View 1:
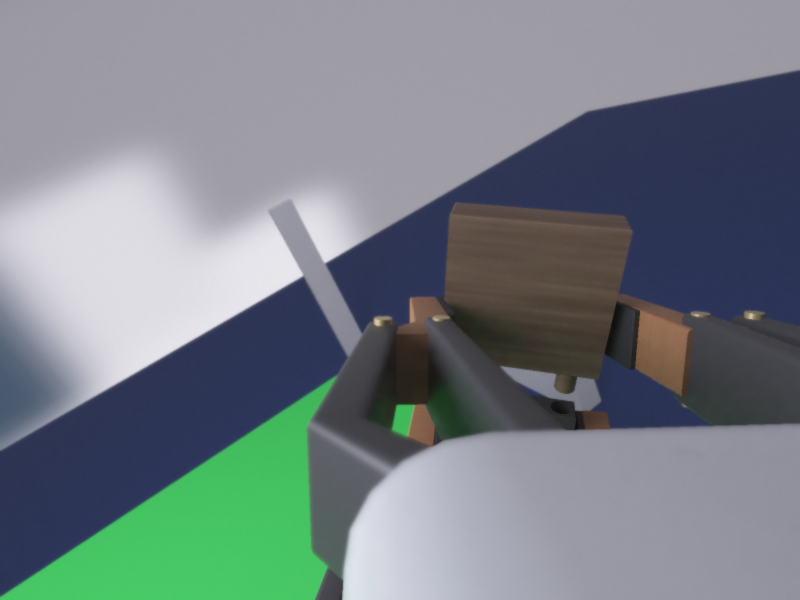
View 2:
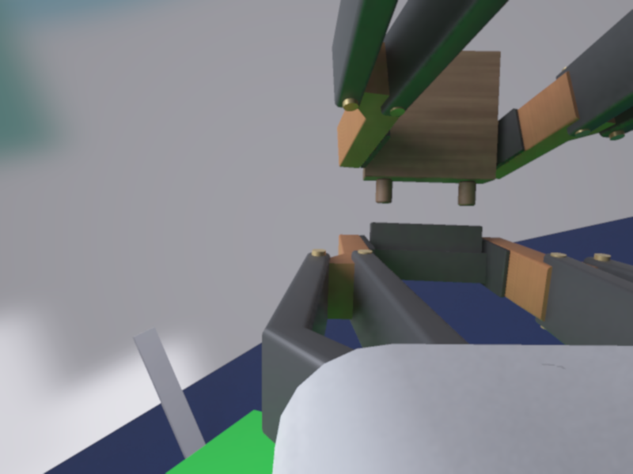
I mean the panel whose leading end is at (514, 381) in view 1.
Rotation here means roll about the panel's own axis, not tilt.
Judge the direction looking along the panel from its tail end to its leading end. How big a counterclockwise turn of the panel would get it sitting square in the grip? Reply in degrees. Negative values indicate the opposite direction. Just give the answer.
17

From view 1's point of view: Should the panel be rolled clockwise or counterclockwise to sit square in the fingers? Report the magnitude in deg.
Counterclockwise, 17 degrees

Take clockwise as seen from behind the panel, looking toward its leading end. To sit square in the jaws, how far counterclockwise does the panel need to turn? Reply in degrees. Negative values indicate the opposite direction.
17
